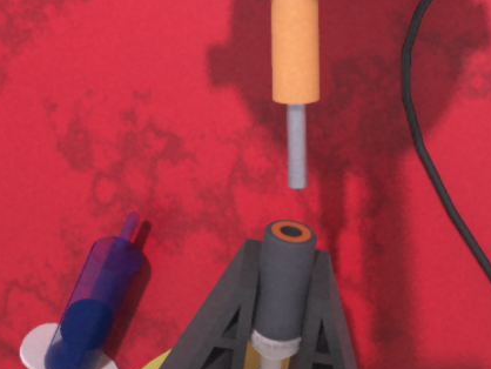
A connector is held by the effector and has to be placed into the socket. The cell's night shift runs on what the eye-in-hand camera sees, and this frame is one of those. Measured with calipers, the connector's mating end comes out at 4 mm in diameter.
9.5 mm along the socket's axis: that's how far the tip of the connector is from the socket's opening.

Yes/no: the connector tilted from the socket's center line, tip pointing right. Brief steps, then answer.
Tip at (297, 187)
30 mm back along its center line: (295, 38)
If it were straight, that would be at (320, 40)
The difference has a component of 25.5 px left
At about 4.99 px/mm, that's 25.5 / 4.99 = 5.1 mm
Its back end leans asin(5.1 / 30) = 10° that way, so its tip points right
=> yes
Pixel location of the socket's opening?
(291, 231)
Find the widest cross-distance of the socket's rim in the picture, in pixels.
23 px
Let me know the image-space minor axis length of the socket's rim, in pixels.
11 px
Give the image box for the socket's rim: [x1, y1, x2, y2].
[279, 225, 302, 237]
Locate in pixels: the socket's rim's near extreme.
(290, 237)
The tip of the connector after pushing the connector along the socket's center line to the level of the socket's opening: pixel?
(290, 234)
